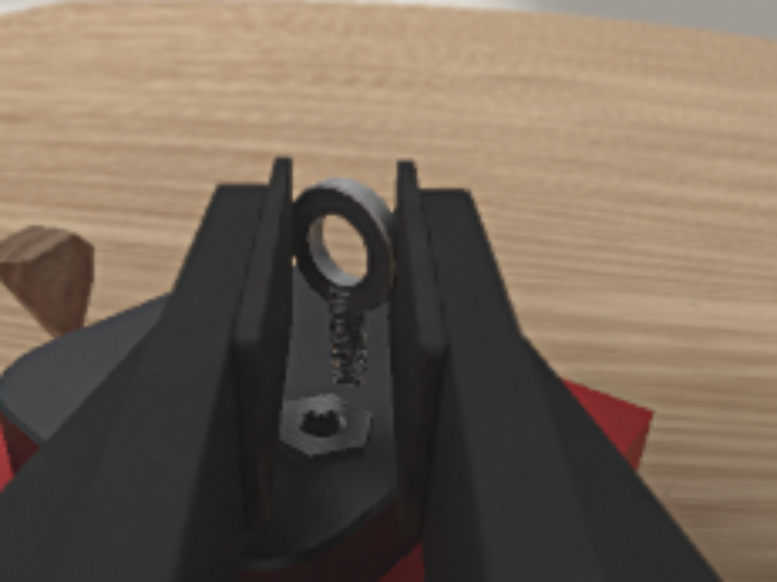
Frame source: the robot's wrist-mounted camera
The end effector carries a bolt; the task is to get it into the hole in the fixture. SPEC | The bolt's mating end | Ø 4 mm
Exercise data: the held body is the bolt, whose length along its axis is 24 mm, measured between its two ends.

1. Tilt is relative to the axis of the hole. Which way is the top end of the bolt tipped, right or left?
It's tipped left.

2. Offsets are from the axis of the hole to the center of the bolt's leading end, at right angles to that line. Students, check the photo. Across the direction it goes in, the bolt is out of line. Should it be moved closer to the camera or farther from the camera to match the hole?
Closer

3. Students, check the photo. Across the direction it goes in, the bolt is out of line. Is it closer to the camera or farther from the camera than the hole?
Farther

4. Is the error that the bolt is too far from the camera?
Yes

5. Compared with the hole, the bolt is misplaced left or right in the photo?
Right

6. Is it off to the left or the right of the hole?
right

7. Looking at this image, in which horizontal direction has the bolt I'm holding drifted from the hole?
To the right.

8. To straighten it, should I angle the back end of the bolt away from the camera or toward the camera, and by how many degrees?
Away from the camera, 3 degrees

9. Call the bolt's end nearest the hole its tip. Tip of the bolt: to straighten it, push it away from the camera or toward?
Toward

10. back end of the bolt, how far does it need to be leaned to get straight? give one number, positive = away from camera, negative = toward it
+3°
